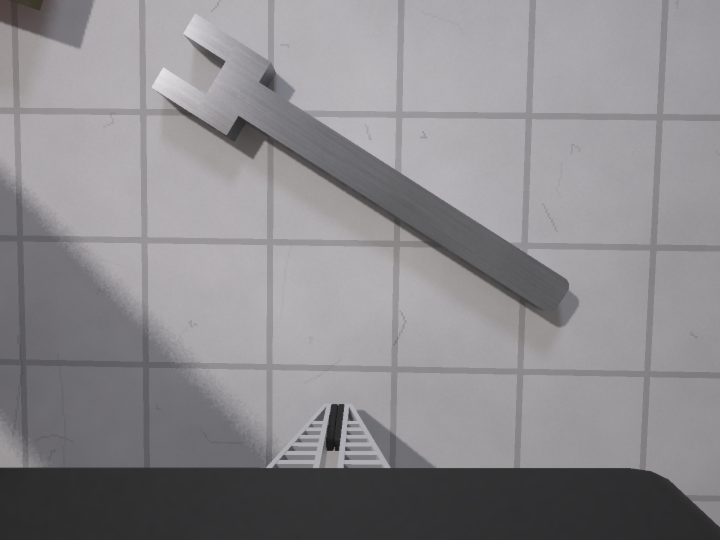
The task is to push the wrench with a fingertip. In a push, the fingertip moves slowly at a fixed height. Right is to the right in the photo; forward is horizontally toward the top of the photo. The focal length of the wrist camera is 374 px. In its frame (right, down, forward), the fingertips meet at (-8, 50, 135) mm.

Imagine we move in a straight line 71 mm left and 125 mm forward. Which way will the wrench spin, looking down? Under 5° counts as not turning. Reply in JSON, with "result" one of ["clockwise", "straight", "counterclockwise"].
{"result": "straight"}
